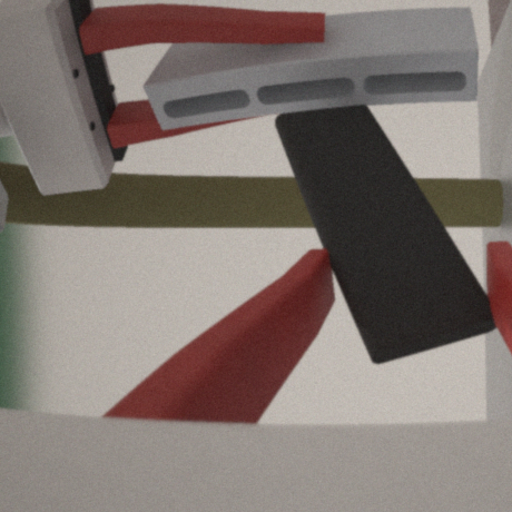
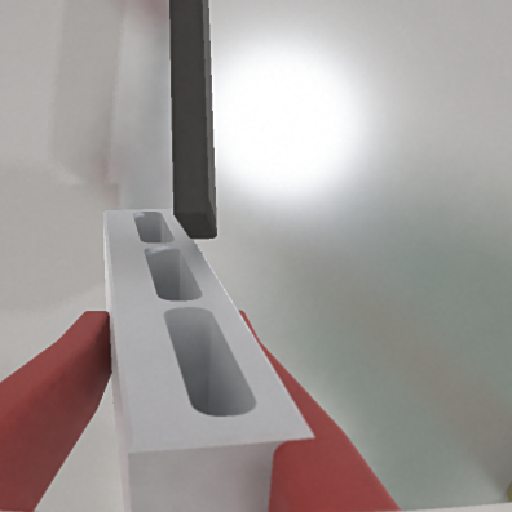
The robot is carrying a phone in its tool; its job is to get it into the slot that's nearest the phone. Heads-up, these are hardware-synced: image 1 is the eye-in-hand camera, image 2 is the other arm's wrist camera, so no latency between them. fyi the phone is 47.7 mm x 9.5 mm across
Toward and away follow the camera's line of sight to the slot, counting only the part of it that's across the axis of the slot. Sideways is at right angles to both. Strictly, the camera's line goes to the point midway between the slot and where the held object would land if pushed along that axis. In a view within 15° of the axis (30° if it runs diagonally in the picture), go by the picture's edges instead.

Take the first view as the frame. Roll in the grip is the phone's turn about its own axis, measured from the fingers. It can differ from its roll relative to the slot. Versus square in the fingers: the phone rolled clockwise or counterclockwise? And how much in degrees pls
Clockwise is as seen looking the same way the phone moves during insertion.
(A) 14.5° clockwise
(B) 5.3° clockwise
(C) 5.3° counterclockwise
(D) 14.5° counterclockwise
A
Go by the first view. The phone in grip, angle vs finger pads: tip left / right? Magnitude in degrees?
left, 23.2°
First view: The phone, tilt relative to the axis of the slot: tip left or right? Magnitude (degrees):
left, 21.8°
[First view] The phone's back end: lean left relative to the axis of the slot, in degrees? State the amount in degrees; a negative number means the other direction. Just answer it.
-21.8
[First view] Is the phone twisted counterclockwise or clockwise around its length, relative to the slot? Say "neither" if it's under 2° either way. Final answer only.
clockwise
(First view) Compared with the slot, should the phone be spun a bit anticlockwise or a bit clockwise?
anticlockwise
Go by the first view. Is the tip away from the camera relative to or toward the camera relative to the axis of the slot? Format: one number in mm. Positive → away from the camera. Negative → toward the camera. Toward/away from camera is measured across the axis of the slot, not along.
5.2
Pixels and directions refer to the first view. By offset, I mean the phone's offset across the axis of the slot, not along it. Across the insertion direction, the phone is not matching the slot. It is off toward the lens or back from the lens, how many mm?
Back from the lens, 5.2 mm.
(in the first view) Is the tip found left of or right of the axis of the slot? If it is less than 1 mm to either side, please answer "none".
right
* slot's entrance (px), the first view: [304, 91]
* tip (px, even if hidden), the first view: [322, 115]
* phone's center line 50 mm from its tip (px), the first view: [354, 178]
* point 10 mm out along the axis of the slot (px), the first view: [301, 102]
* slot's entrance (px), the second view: [170, 270]
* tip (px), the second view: [197, 228]
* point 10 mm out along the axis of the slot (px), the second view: [170, 236]
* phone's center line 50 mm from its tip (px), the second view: [193, 73]
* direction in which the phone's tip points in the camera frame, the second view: [0.03, 1.00, 0.04]
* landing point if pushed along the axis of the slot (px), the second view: [197, 260]
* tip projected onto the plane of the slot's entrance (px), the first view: [325, 104]
